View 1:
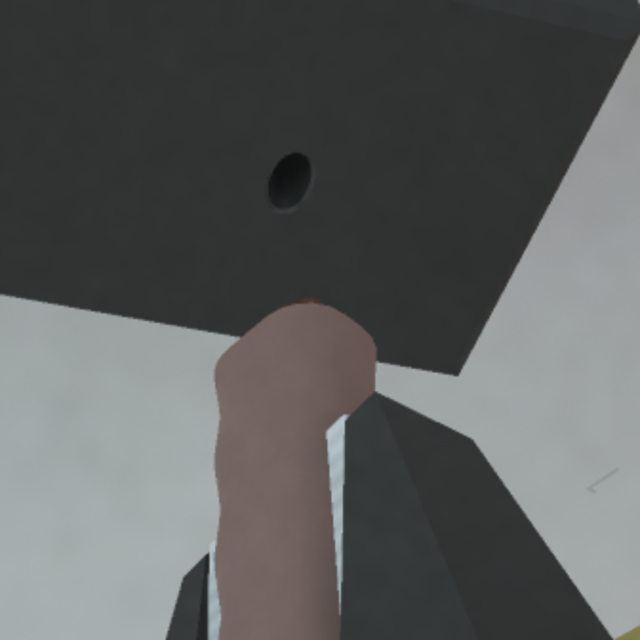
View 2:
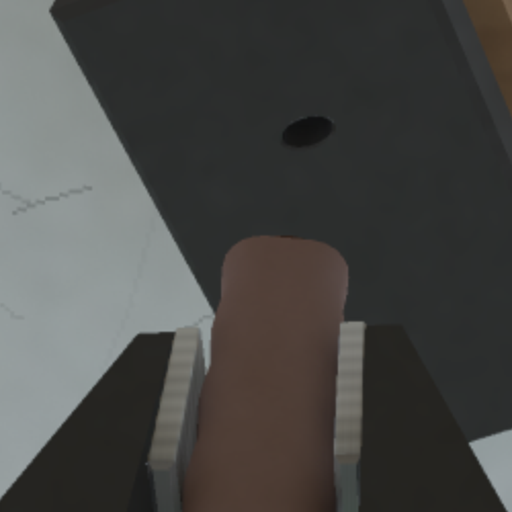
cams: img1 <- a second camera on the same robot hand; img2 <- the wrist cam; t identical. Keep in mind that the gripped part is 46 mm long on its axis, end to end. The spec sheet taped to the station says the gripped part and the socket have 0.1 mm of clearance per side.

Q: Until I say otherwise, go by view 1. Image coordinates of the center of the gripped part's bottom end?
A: (291, 320)

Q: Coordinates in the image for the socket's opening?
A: (289, 183)

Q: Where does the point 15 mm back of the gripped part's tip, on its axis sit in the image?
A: (300, 462)

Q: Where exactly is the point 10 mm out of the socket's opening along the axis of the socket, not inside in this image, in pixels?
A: (294, 255)

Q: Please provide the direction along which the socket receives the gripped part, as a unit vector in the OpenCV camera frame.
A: [0.01, -0.77, 0.64]

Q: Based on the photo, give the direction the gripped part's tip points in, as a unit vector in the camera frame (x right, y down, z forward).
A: [0.01, -0.77, 0.64]

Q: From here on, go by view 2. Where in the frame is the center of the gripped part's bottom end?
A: (288, 248)

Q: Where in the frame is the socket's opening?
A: (307, 133)

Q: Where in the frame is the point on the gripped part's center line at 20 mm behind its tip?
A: (273, 387)

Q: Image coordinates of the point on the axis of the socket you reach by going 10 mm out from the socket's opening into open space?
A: (302, 182)

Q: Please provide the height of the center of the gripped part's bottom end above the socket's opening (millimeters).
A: 19.8

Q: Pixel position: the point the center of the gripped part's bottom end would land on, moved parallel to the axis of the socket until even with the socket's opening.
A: (300, 143)

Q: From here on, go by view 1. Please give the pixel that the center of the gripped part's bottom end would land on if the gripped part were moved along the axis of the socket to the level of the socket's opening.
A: (283, 169)

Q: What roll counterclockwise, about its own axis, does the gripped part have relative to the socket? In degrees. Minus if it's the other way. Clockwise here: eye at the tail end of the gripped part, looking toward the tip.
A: -28

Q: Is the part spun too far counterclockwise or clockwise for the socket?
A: Clockwise

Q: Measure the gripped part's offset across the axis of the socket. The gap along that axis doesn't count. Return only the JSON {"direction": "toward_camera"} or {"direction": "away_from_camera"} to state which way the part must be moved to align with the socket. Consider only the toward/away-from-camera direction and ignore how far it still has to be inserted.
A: {"direction": "away_from_camera"}

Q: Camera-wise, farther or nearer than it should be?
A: Nearer

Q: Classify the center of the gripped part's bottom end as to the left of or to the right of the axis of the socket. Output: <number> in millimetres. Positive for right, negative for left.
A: -0.5

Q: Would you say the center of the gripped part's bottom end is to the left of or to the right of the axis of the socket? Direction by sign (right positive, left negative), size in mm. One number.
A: -0.5

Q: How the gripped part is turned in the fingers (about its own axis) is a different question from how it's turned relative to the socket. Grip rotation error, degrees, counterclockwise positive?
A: -9°

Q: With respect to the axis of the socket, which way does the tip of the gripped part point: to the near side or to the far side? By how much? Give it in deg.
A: 0 deg
